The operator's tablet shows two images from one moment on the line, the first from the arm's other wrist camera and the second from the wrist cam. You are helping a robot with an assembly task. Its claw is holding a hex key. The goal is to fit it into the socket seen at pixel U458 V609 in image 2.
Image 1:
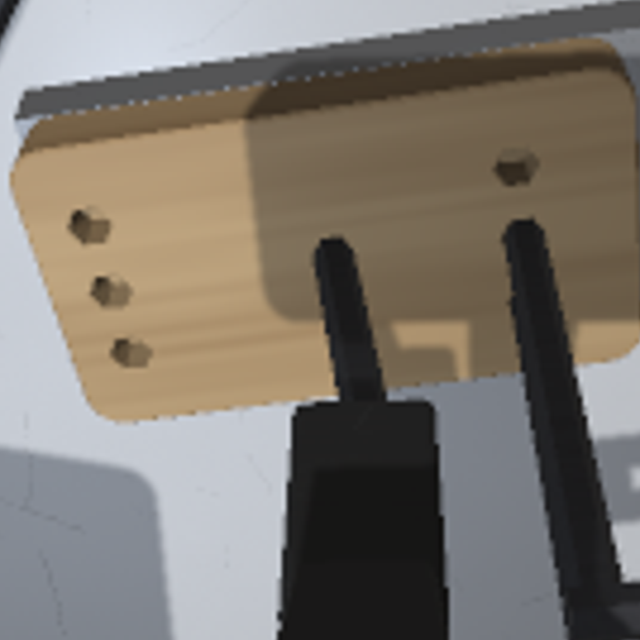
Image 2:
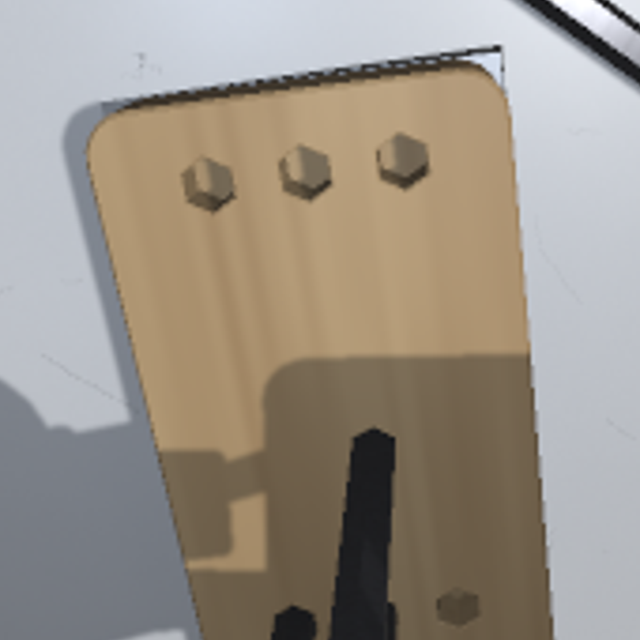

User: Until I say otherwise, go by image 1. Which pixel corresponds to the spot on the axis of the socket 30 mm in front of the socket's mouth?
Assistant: [542, 284]
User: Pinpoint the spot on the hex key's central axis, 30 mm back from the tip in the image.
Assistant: [358, 378]
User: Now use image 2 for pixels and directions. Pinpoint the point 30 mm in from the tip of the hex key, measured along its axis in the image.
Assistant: [359, 614]
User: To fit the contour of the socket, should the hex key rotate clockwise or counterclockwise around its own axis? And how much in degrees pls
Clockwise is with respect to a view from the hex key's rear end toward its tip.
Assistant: Counterclockwise, 6.9°
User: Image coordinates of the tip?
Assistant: [374, 446]
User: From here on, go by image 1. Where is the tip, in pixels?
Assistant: [332, 251]
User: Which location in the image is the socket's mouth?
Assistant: [517, 168]
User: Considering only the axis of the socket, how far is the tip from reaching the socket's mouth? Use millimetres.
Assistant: 2.6 mm
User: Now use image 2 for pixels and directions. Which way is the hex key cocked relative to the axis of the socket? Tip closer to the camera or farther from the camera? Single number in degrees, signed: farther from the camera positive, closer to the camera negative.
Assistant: -6.9
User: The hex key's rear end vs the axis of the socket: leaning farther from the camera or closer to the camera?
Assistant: Farther
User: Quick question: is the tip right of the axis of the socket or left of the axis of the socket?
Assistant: Left
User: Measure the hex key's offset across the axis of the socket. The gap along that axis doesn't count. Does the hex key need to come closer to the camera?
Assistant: No.
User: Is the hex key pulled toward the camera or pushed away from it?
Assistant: pulled
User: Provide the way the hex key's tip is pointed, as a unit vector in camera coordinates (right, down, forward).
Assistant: [0.01, -0.49, 0.87]
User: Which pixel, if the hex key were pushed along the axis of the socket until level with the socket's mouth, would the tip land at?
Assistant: [374, 436]
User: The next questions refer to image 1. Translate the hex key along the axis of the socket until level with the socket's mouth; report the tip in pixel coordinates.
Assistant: [332, 242]
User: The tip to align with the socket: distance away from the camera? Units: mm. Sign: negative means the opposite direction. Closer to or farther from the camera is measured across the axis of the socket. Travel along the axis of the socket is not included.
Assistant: -9.2
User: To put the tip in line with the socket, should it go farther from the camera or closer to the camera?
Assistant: Closer
